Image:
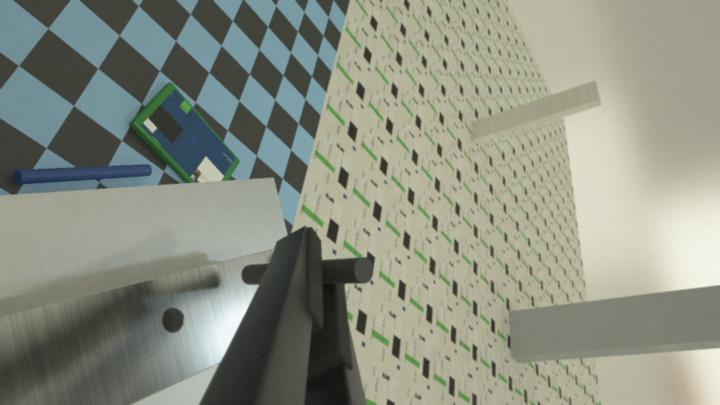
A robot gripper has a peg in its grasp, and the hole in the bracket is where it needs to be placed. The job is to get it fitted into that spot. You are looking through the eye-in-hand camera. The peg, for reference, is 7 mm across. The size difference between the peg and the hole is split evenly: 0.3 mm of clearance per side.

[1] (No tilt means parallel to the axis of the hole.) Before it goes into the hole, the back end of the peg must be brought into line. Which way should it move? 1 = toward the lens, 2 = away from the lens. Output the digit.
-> 2
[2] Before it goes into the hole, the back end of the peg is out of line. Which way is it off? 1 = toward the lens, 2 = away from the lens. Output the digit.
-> 1
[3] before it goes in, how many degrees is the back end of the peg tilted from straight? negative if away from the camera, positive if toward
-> +14°
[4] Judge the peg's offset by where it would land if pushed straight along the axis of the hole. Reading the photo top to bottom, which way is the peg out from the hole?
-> Toward the top
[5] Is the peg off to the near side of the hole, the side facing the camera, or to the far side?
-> far
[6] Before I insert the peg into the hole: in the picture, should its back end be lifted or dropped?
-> Lifted
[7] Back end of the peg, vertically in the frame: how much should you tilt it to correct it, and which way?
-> 6°, up
